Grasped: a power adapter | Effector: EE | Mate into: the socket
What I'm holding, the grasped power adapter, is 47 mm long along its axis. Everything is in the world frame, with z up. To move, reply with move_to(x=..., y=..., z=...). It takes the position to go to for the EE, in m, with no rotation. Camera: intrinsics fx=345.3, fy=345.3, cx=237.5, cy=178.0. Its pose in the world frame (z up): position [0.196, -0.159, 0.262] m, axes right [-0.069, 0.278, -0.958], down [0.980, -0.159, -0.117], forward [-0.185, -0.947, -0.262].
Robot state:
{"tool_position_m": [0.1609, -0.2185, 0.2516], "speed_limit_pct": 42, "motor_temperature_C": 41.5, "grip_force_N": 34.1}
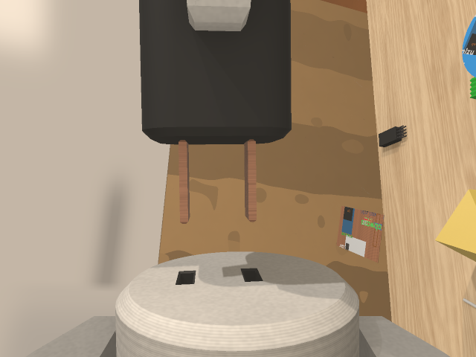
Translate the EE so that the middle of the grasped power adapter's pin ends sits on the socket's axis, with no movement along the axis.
move_to(x=0.1609, y=-0.2185, z=0.2516)
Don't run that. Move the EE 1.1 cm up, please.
move_to(x=0.1609, y=-0.2185, z=0.2626)
